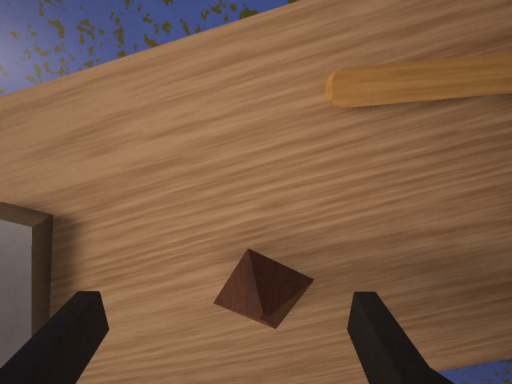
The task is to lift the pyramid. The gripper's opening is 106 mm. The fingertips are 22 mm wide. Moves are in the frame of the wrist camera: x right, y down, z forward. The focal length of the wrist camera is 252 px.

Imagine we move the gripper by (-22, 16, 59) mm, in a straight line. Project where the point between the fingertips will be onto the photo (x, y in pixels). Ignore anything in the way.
(204, 292)

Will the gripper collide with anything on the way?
Yes.

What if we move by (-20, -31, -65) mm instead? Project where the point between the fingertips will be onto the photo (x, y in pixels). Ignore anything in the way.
(76, 311)
